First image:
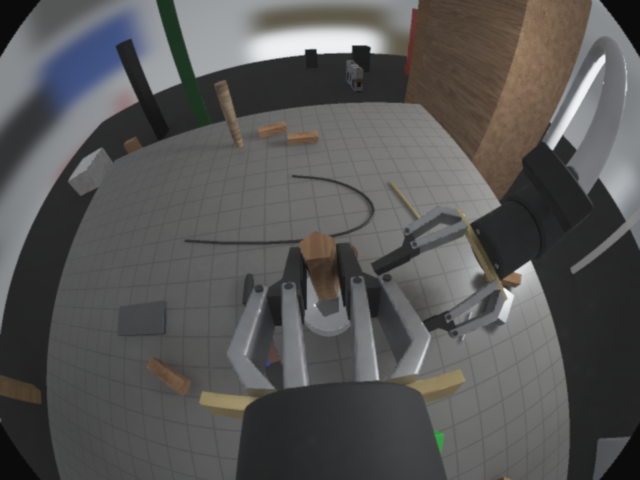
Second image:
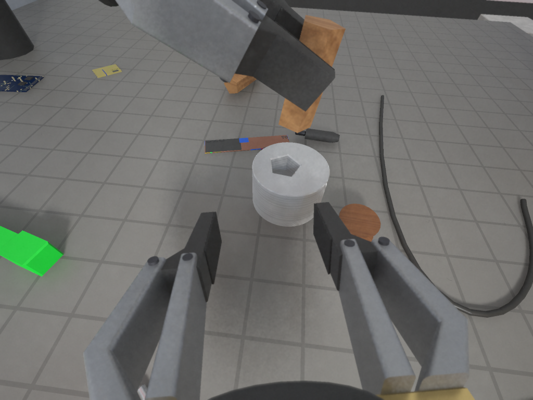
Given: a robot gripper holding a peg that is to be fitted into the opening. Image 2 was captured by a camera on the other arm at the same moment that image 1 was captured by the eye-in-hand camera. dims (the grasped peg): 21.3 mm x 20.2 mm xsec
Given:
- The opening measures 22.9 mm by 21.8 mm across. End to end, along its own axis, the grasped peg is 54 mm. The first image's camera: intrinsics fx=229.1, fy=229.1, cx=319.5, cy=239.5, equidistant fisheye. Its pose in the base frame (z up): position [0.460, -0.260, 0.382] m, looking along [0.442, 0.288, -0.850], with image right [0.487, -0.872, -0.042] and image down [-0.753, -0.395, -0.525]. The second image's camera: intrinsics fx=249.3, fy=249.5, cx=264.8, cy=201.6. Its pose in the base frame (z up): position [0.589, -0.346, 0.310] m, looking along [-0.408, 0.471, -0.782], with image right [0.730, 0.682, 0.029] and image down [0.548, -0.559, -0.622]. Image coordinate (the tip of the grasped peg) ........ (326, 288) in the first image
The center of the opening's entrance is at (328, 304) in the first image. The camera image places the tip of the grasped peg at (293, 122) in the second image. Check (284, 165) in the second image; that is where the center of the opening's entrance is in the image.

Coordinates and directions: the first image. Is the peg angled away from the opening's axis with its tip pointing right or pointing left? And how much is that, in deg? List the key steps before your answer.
Tip at (326, 288)
50 mm back along its center line: (317, 249)
If it were straight, that would be at (325, 259)
The difference has a component of 7.7 px left
At about 1.75 px/mm, that's 7.7 / 1.75 = 4.4 mm
Its rear end leans asin(4.4 / 50) = 5° that way, so its tip points right
So: right, 5 deg

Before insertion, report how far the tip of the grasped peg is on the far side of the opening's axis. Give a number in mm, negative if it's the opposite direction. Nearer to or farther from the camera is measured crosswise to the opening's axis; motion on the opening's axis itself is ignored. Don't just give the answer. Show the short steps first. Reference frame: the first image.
The first image: tip at (326, 288), opening at (328, 304)
The second image: tip at (293, 122), opening at (284, 165)
Let g be the gap along the axis, d the offset away from the first image's camera, and s the offset to the right in the first image
s ≈ -0.6 mm
In the first image it looks 11.9 mm out along the axis: 0.27 g + 0.96 d + 0.01 s = 11.9
In the second image it looks 27.0 mm out along the axis: 0.73 g - 0.06 d - 0.68 s = 27.0
Solving: g = 36.6 mm, d = 2.1 mm
So: +2.1

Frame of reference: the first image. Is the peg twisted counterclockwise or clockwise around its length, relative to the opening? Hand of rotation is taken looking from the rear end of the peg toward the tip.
clockwise

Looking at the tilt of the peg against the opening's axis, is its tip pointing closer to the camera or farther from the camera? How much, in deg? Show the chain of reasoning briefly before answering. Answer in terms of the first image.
Tip at (326, 288)
50 mm back along its center line: (317, 249)
If it were straight, that would be at (325, 259)
The difference has a component of 10.5 px farther from the camera
At about 1.54 px/mm, that's 10.5 / 1.54 = 6.8 mm
Its rear end leans asin(6.8 / 50) = 8° that way, so its tip points closer to the camera
So: closer, 8 deg
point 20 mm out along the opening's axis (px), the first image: (328, 297)
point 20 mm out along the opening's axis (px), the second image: (287, 143)
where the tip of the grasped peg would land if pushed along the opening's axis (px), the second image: (287, 165)
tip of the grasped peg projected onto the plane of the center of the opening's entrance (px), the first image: (327, 302)

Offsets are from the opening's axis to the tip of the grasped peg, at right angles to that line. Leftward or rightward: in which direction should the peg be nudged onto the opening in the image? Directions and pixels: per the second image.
Leftward

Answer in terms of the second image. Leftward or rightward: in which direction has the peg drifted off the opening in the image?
Rightward

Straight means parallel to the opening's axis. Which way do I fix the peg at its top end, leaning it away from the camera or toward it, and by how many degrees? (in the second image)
Toward the camera, 4°

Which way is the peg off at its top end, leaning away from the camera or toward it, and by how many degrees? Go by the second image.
Away from the camera, 4°

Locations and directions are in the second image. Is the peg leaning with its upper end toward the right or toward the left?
Its upper end is leaning toward the right.

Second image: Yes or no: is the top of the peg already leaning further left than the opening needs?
no
